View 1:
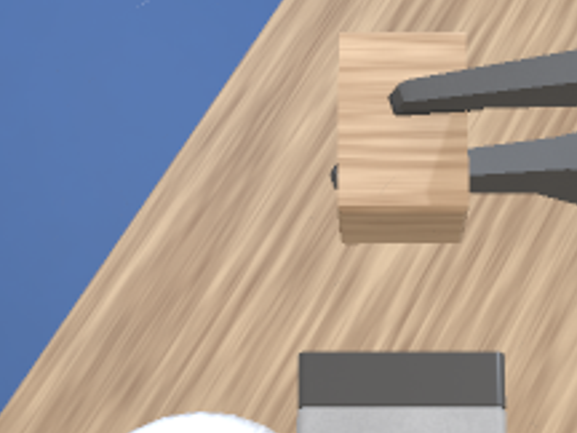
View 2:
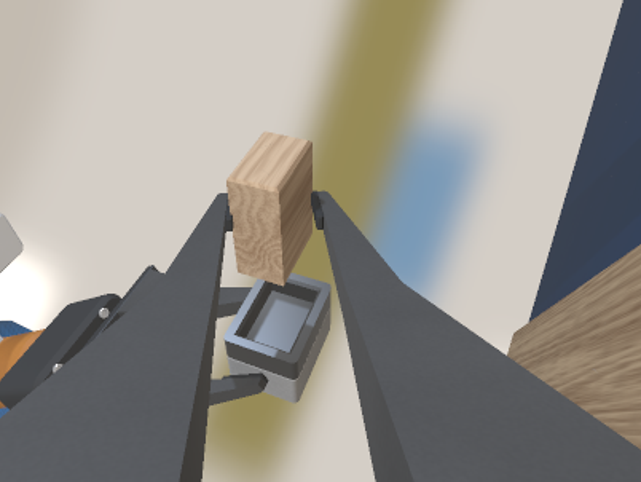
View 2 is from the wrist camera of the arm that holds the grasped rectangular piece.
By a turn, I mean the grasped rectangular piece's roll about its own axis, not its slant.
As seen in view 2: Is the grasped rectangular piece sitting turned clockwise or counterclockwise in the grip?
clockwise
